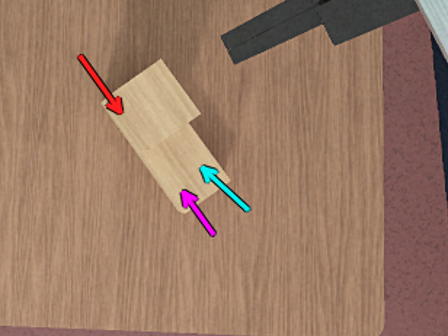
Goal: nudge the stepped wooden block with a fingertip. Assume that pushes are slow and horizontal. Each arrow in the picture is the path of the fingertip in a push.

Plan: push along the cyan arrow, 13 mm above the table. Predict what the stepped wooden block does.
It slides along with almost no turn.
